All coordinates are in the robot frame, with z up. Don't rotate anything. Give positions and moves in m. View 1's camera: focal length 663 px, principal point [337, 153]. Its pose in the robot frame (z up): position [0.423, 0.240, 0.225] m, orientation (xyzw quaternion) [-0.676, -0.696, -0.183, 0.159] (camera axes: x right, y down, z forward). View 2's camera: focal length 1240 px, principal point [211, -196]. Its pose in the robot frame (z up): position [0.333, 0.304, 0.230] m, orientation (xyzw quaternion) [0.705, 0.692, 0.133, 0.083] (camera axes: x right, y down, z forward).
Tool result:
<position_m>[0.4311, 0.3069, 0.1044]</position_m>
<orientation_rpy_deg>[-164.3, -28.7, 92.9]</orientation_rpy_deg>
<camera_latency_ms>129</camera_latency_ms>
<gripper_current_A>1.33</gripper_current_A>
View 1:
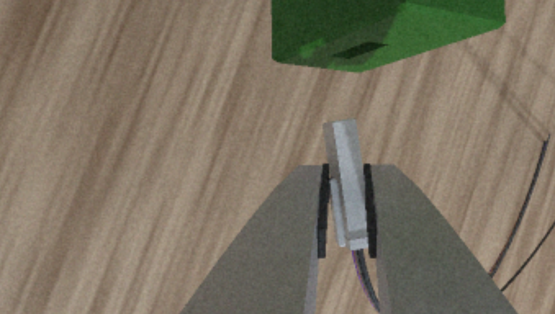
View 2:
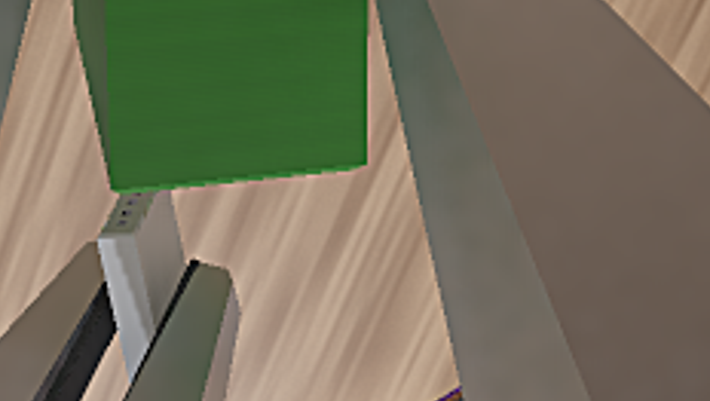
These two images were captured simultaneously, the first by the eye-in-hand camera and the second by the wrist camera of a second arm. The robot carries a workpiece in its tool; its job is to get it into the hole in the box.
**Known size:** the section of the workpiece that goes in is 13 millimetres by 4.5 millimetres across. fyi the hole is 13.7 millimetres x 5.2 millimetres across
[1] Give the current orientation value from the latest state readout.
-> [-164.3, -28.7, 92.9]
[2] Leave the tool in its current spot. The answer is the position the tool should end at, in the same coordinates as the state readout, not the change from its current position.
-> [0.4311, 0.3069, 0.1044]
